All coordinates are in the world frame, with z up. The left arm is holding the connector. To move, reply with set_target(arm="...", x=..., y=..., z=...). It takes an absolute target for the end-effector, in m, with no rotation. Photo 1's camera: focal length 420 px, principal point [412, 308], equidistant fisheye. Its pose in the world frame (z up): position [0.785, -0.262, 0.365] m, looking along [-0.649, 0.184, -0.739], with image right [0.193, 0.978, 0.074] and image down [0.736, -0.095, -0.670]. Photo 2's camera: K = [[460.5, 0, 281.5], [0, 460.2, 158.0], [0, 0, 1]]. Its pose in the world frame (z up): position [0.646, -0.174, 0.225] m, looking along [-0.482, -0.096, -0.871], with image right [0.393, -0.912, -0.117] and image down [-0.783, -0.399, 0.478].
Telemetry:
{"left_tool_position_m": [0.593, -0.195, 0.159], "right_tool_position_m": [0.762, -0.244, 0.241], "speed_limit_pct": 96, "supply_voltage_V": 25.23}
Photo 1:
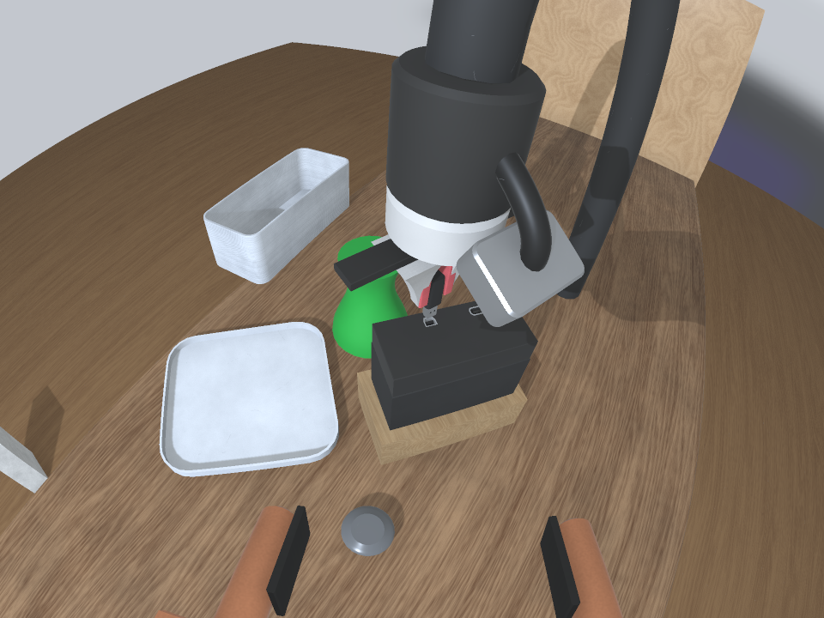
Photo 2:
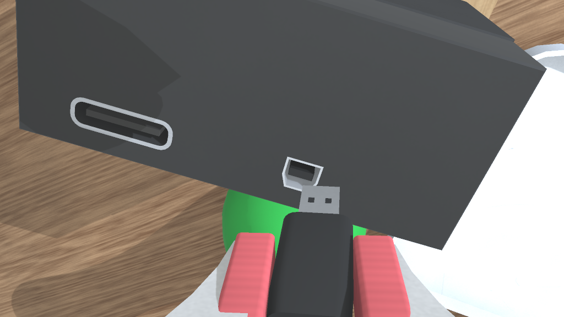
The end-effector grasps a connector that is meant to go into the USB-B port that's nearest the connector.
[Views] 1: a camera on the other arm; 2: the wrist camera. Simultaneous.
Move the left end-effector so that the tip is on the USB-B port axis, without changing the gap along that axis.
set_target(arm="left", x=0.588, y=-0.191, z=0.159)

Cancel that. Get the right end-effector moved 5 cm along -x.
set_target(arm="right", x=0.712, y=-0.244, z=0.241)

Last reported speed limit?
96%
